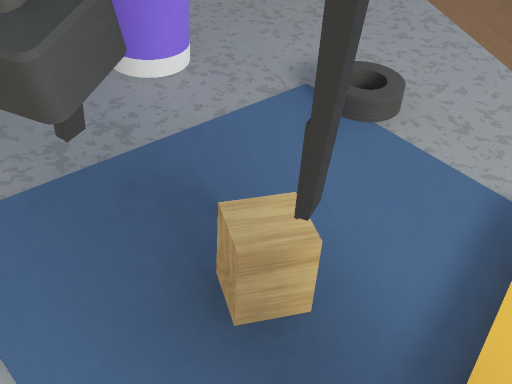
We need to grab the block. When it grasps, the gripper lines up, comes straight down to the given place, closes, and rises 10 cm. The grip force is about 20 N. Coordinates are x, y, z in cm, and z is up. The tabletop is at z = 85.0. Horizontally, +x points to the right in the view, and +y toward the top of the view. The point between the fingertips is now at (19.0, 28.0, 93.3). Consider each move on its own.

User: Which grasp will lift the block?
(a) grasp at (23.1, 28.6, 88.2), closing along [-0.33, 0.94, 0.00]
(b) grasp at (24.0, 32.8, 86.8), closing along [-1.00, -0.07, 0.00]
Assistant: (a)

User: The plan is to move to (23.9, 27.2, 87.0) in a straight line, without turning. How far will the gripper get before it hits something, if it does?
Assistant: All the way

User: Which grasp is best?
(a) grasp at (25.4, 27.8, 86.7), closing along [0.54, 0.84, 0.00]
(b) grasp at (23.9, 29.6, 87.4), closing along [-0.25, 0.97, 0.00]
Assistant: (b)

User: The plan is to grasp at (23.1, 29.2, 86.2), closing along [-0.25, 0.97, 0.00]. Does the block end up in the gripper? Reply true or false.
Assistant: true

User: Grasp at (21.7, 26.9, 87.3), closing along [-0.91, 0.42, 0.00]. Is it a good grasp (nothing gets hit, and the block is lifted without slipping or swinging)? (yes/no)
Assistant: no

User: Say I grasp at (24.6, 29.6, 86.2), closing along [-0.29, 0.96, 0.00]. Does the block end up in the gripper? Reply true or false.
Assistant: true

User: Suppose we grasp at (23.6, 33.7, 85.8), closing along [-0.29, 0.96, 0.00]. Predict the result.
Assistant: A finger hits the block on the way in.

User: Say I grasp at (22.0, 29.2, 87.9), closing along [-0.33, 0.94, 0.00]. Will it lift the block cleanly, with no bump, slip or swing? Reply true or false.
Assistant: true

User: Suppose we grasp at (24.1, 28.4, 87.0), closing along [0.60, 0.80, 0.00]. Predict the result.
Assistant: It slips out as the fingers close.

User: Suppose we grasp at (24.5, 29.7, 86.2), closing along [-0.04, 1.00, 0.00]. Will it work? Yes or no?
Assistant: Yes

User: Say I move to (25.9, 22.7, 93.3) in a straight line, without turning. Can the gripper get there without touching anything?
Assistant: Yes
